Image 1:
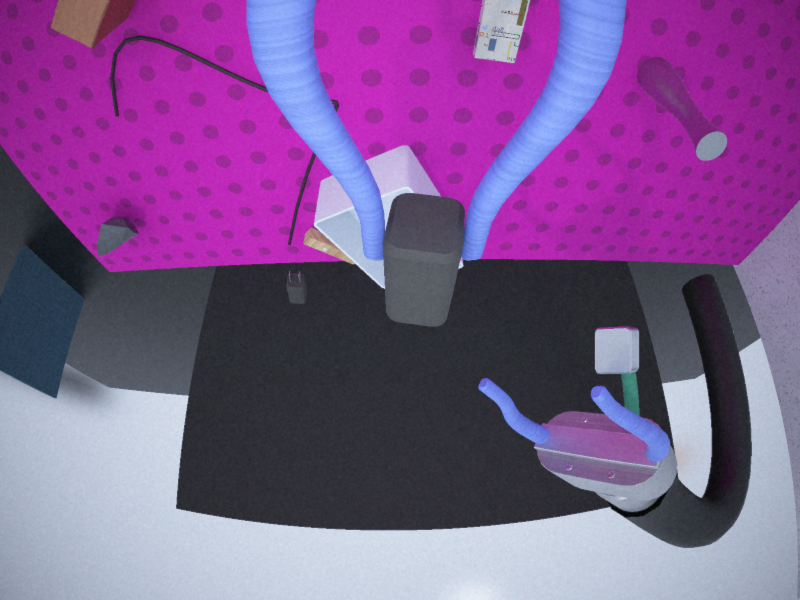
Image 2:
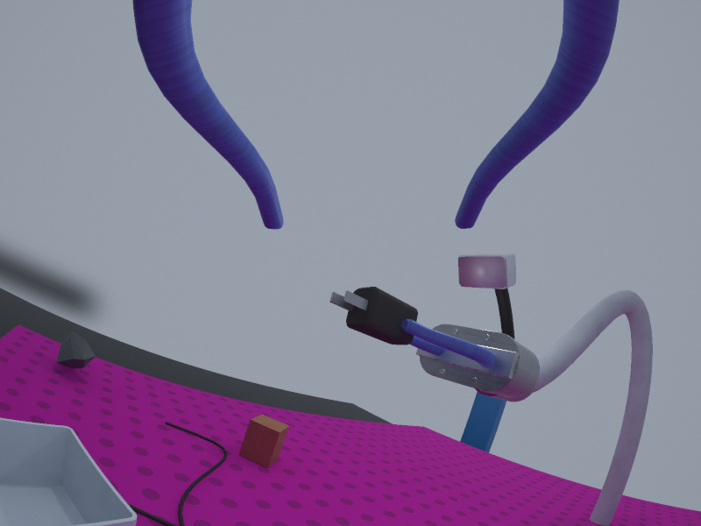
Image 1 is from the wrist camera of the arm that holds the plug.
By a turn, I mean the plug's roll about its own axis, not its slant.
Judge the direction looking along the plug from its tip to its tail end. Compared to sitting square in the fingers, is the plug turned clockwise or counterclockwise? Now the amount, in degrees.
9.3° counterclockwise
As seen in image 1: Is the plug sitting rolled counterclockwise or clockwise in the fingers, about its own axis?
clockwise
